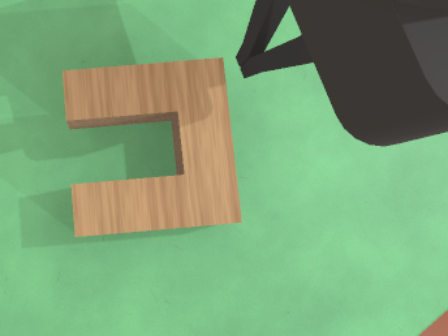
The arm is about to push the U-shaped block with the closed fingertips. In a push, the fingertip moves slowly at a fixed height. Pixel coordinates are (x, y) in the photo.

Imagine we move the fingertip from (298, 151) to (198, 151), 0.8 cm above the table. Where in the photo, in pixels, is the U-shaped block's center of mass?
(157, 147)

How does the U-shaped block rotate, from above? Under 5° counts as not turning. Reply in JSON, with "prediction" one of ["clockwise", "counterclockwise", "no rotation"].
{"prediction": "no rotation"}
